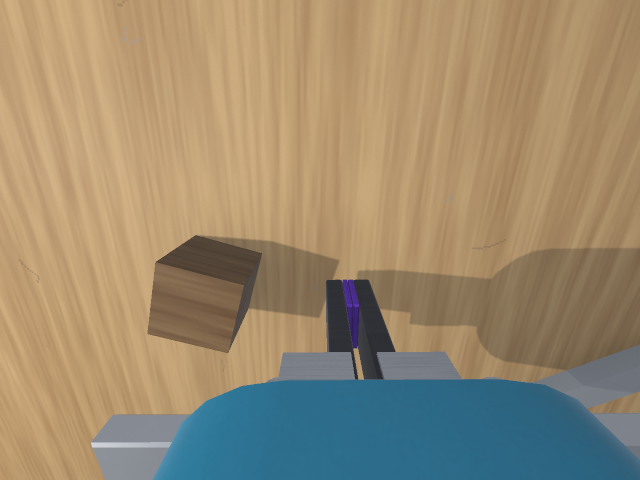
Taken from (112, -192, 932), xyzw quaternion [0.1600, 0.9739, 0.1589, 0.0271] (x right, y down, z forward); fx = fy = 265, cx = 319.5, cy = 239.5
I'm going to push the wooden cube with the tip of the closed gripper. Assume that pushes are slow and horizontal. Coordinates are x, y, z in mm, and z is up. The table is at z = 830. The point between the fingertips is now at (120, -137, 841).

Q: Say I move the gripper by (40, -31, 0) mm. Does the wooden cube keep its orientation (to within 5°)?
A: No

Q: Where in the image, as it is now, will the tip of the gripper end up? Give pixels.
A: (221, 259)

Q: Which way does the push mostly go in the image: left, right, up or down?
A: left

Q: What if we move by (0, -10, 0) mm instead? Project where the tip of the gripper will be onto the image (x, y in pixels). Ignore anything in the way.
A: (339, 276)

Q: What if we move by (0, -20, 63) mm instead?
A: (349, 420)

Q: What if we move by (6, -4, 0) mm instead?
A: (328, 295)
